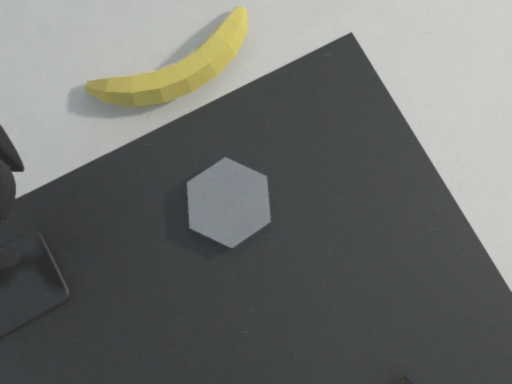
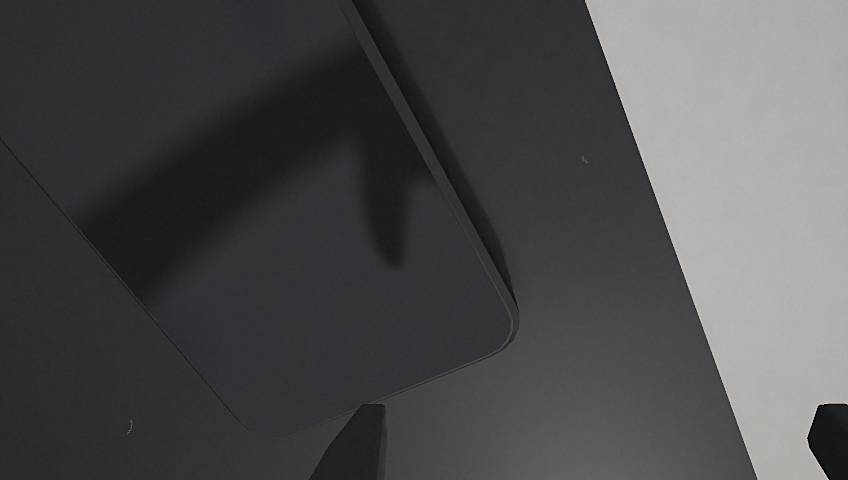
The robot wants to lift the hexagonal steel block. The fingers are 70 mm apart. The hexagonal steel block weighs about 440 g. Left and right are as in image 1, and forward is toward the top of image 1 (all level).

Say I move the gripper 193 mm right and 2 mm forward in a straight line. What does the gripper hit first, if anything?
Nothing
